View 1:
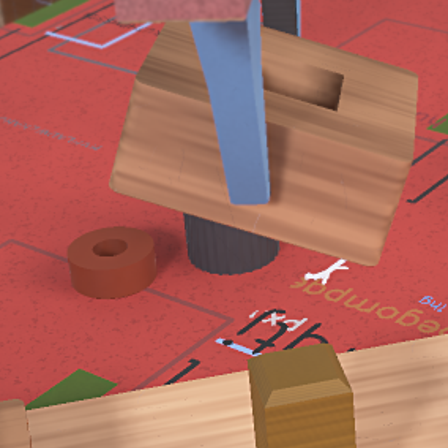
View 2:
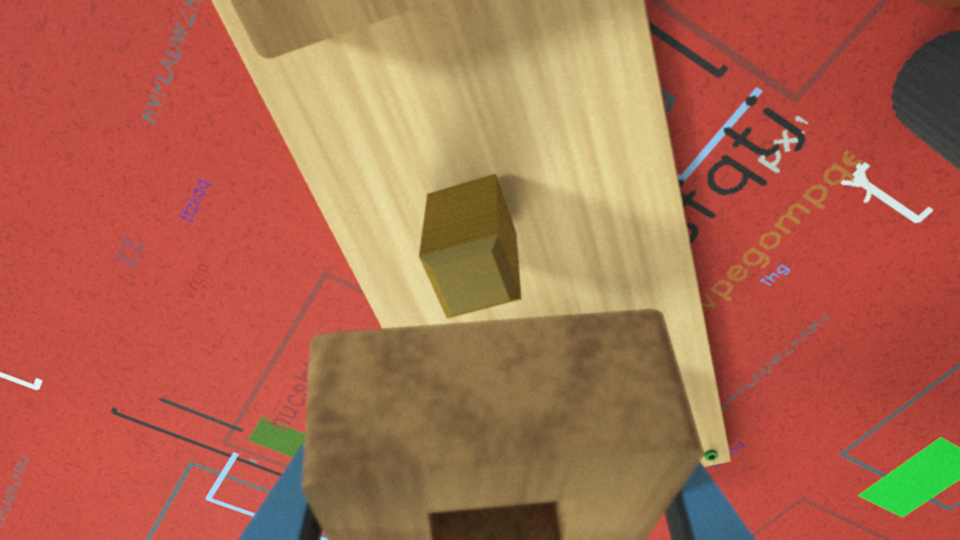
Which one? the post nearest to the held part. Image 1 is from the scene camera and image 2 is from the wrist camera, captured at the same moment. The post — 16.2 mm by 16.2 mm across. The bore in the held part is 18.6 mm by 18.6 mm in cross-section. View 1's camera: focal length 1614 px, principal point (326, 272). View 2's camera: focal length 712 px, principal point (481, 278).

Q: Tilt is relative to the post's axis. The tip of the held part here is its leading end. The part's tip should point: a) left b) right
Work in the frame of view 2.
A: b
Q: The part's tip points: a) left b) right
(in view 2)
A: a
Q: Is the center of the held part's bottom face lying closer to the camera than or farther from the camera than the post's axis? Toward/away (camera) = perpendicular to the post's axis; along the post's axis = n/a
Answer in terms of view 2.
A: Closer
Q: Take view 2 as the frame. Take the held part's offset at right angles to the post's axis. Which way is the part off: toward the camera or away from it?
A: Toward the camera, 5 mm.
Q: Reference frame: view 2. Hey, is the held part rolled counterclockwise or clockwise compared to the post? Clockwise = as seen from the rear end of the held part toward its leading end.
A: Clockwise
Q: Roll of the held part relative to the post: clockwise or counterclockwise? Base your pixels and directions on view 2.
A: Clockwise
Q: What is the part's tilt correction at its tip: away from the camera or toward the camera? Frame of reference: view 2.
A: The tip needs 19° away from the camera.
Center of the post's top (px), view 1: (298, 366)
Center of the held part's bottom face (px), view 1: (257, 177)
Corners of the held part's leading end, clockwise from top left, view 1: (153, 96), (387, 166), (377, 270), (105, 190)
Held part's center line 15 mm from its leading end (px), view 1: (280, 98)
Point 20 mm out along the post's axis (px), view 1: (290, 271)
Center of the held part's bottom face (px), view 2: (485, 400)
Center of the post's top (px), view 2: (471, 284)
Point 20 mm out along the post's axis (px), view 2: (469, 350)
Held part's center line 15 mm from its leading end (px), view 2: (496, 499)
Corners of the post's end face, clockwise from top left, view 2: (431, 267), (491, 251), (509, 300), (452, 315)
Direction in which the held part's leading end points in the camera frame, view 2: [-0.10, -0.80, 0.59]
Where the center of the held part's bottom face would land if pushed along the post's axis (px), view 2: (485, 264)
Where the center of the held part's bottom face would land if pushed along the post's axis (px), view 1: (273, 358)
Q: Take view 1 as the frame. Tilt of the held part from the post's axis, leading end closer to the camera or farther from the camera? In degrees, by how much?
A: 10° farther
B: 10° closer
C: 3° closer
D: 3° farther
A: C
